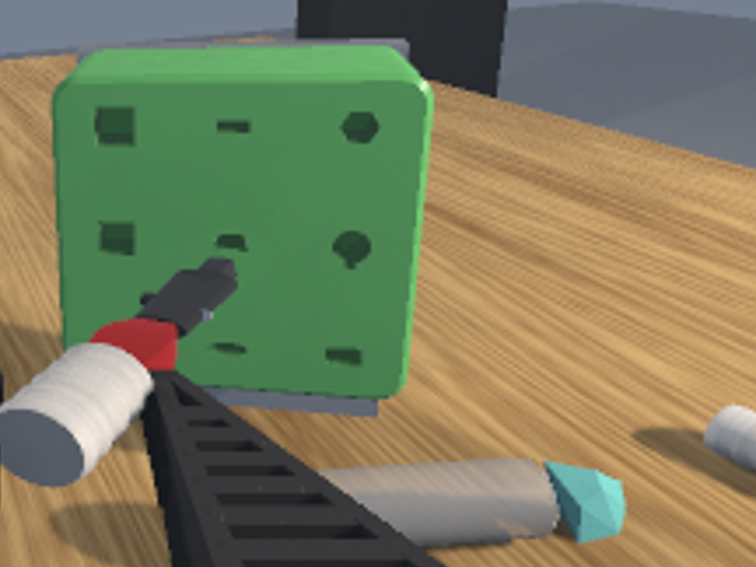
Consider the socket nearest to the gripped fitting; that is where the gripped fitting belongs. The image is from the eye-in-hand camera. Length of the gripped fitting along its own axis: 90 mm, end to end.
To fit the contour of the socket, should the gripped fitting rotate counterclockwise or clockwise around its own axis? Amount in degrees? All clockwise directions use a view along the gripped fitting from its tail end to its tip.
Unclear from this view: somewhere between 26° clockwise and 3° counterclockwise. I'd look again from closer, or from another side.
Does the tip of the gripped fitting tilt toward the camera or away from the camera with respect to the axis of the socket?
away
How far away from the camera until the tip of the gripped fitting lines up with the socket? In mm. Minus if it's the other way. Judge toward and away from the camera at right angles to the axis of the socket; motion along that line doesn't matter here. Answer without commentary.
-1.2
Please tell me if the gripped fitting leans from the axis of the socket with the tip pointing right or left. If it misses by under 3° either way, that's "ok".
right
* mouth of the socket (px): (230, 242)
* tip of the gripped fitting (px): (222, 265)
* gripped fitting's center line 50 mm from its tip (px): (139, 345)
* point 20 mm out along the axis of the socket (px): (228, 275)
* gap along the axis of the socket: 11.5 mm
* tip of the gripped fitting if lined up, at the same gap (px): (229, 261)
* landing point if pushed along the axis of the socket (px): (223, 246)
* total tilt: 16°
